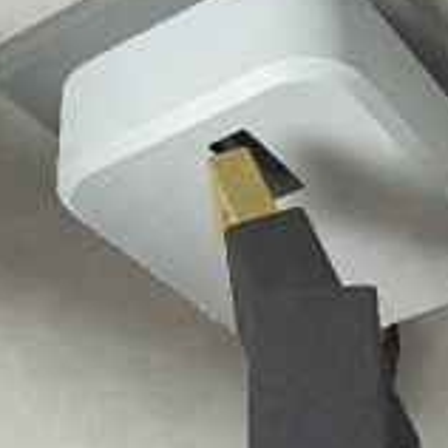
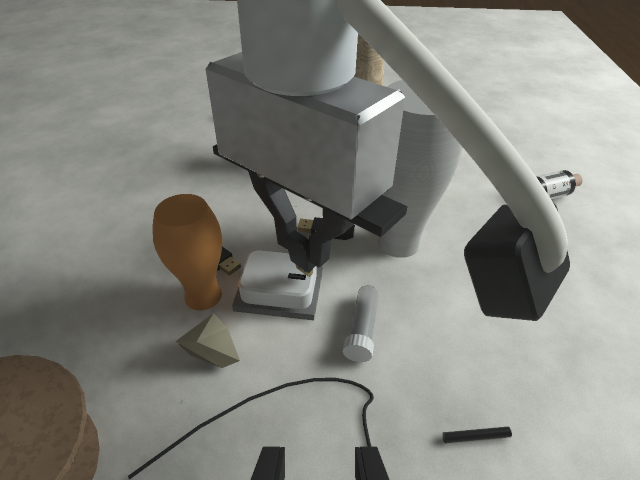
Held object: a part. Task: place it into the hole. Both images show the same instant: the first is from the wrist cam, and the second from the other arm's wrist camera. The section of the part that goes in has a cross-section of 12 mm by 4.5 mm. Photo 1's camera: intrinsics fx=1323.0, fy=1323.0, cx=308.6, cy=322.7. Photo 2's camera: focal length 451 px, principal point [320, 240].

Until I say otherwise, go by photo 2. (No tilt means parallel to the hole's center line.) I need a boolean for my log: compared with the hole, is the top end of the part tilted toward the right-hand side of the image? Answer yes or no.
no
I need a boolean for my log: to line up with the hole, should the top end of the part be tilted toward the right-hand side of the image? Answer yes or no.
yes
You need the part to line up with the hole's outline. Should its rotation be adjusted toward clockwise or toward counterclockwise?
It should be adjusted toward counterclockwise.
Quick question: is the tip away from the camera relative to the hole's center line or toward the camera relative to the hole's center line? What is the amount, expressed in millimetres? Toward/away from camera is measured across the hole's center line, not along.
toward, 1 mm
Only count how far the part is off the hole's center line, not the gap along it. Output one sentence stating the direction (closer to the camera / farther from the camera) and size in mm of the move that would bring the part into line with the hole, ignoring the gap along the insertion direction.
Move it 1 mm farther from the camera.
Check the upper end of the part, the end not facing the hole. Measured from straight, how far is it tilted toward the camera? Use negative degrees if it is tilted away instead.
18°
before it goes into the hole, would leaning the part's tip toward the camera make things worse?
no
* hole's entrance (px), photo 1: [257, 166]
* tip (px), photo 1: [232, 192]
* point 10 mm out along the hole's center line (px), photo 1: [261, 239]
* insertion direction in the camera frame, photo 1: [-0.06, -0.84, 0.53]
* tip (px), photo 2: [304, 270]
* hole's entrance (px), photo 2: [296, 276]
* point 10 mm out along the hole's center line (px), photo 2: [296, 266]
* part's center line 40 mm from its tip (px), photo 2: [299, 242]
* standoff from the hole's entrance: 7 mm
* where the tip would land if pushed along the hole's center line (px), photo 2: [304, 277]
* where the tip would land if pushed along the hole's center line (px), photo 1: [230, 138]
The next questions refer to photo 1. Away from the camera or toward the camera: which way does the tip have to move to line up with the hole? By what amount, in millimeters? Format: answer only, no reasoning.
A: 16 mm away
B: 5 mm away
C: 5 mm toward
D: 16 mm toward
B
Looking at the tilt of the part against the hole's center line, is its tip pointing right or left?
left
